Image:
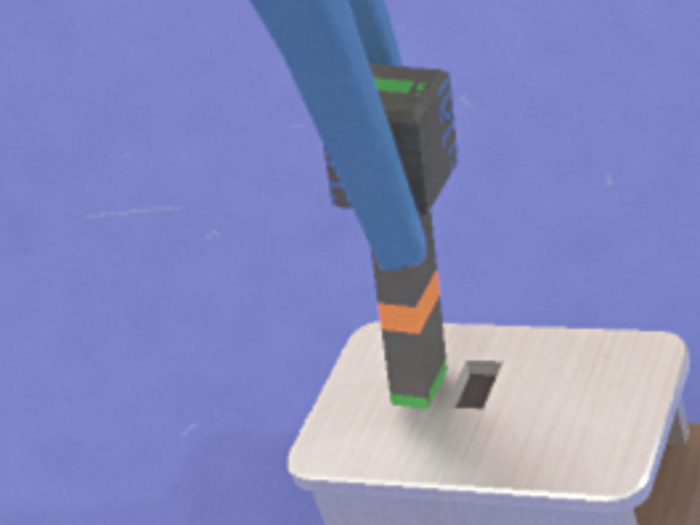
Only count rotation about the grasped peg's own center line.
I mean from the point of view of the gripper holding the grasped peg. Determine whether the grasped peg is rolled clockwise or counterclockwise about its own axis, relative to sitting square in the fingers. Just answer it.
clockwise
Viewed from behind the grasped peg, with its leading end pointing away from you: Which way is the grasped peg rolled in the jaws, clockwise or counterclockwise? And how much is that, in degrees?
clockwise, 18°
